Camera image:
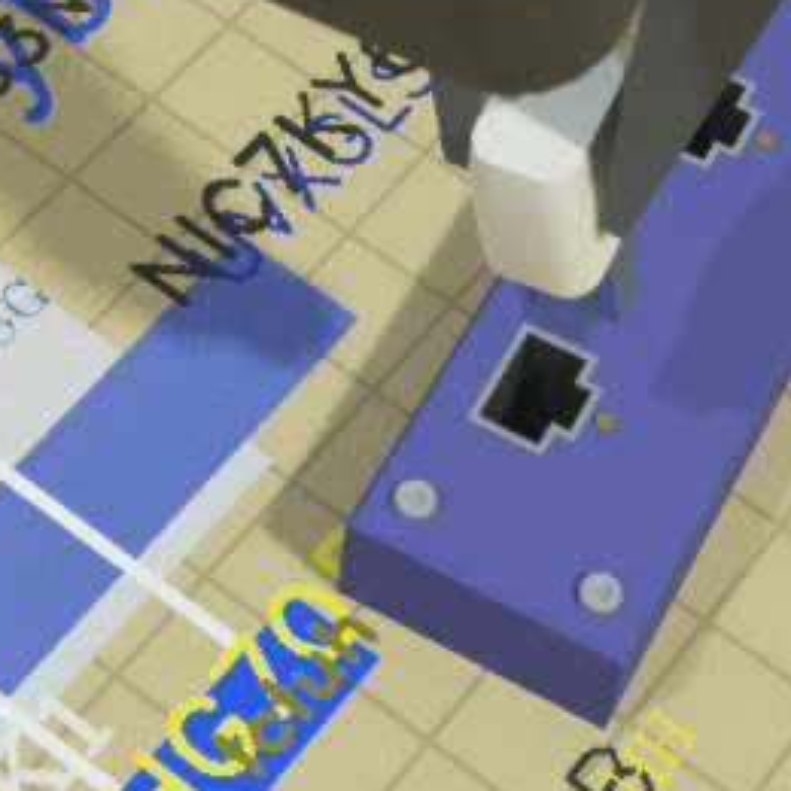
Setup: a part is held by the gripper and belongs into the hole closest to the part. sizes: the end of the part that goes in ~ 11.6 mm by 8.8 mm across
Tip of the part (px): [579, 286]
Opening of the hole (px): [533, 388]
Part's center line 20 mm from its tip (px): [562, 190]
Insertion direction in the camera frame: [-0.05, 0.60, 0.80]
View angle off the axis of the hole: 31°
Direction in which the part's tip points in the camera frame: [0.15, 0.53, 0.84]
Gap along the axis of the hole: 3.1 cm
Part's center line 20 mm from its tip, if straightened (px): [603, 174]
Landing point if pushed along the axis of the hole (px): [545, 441]
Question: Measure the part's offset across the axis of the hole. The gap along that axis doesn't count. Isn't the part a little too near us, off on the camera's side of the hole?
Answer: Yes
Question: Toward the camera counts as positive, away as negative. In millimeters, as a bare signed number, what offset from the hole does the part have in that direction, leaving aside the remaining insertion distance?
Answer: 6
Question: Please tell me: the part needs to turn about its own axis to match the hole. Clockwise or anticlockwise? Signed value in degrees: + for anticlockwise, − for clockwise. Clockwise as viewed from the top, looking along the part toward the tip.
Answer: -2
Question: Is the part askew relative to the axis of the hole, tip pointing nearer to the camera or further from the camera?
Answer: Further
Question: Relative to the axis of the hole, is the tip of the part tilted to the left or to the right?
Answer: Right
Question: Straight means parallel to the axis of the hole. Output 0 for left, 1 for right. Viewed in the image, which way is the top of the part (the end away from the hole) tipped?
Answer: 0
